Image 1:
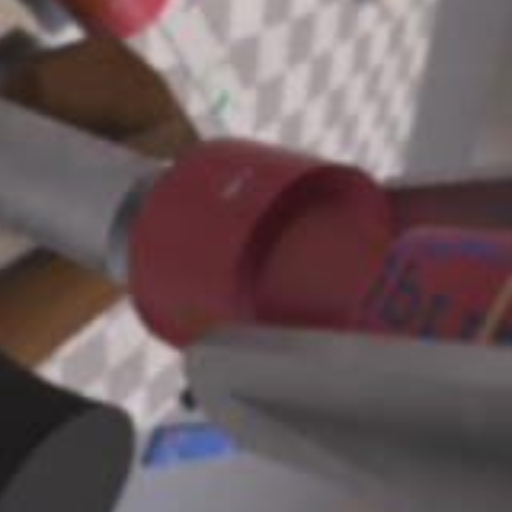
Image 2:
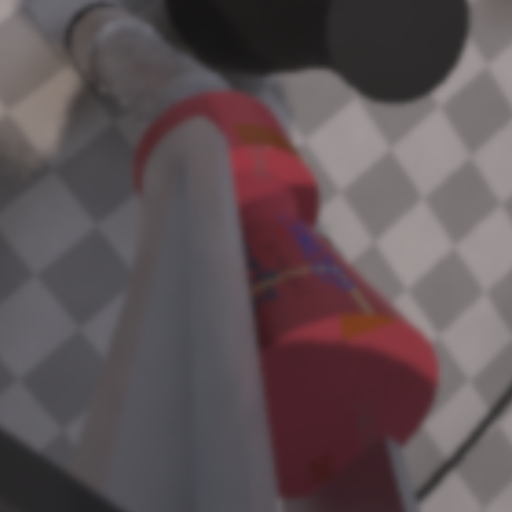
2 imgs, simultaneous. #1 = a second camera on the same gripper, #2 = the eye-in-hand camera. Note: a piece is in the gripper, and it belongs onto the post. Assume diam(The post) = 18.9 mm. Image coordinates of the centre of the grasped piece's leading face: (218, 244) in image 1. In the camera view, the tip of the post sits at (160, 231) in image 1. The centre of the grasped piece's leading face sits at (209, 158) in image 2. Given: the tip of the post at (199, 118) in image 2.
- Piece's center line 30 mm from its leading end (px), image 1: (395, 317)
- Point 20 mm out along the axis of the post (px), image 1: (274, 281)
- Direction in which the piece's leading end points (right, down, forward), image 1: [-0.72, -0.25, 0.65]
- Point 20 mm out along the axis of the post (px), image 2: (232, 145)
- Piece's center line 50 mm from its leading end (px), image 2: (306, 365)
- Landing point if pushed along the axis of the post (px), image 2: (190, 140)
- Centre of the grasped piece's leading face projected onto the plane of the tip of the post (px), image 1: (148, 214)
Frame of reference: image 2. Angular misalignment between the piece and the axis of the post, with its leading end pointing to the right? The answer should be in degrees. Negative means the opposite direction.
1.8
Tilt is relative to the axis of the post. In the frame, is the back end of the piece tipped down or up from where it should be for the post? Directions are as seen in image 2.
down
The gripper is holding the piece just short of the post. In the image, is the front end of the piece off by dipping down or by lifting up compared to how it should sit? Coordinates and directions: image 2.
up
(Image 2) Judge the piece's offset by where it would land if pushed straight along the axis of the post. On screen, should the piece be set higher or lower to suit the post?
higher
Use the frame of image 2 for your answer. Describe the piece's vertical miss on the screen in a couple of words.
Too far down
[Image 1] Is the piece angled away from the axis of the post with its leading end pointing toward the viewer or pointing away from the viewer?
Away
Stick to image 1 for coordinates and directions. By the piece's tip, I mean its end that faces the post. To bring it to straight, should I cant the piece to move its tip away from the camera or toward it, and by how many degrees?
Tip toward the camera, 17.6°
